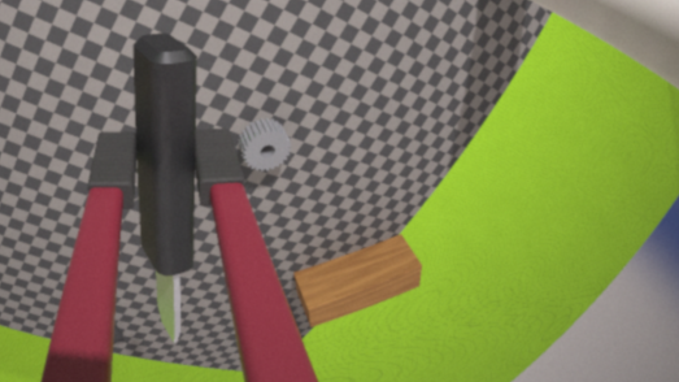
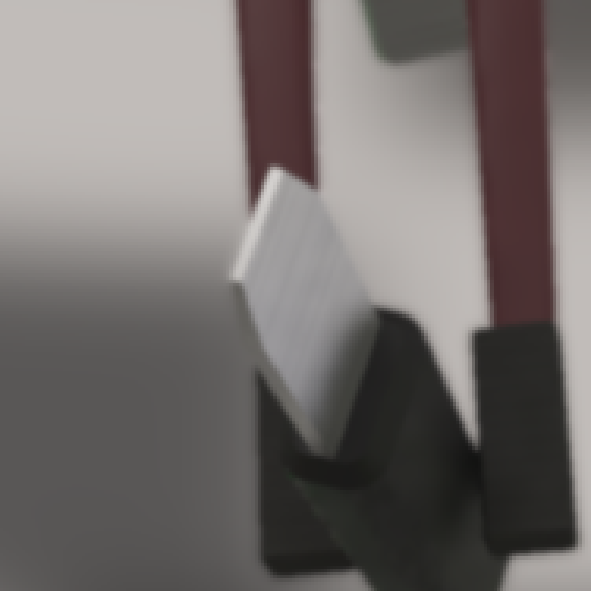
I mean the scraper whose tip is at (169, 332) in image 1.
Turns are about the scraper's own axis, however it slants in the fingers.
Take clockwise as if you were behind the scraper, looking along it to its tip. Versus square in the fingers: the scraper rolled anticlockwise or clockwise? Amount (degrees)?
21° anticlockwise
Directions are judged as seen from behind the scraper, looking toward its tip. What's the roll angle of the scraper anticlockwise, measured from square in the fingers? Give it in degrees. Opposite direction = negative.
21
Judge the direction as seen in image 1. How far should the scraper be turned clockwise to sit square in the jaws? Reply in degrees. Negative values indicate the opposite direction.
21
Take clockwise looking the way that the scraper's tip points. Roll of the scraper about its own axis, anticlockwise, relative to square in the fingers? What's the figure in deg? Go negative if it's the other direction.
21
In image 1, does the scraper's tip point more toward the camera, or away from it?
Away
